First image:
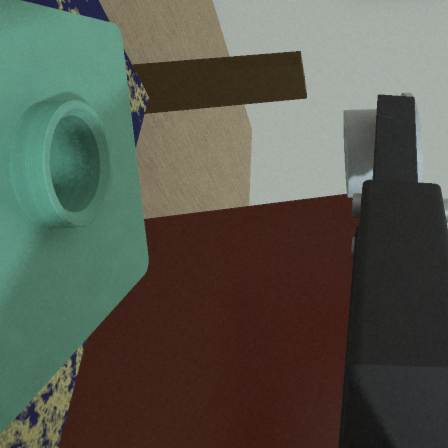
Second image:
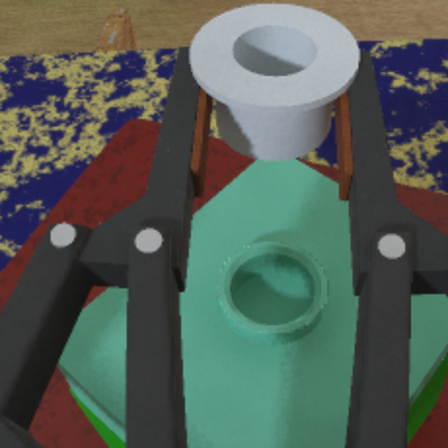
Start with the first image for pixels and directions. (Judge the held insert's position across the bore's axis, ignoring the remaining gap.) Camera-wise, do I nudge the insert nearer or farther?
farther

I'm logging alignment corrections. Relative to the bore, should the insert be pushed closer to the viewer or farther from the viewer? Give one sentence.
It should be pushed farther from the viewer.
